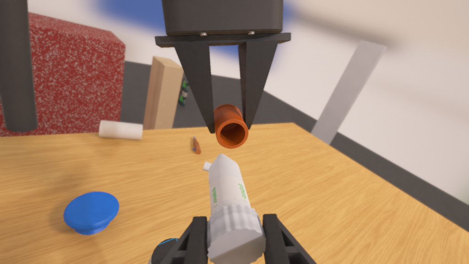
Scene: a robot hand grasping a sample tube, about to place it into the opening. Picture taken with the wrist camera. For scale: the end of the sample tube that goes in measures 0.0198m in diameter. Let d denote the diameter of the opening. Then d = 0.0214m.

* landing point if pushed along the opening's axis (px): (217, 139)
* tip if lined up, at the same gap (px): (239, 151)
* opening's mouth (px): (232, 134)
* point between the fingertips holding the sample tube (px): (235, 228)
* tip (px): (221, 156)
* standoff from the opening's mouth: 27 mm
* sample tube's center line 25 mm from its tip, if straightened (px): (226, 179)
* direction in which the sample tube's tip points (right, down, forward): [-0.15, -0.44, 0.89]
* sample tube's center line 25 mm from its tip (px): (225, 179)
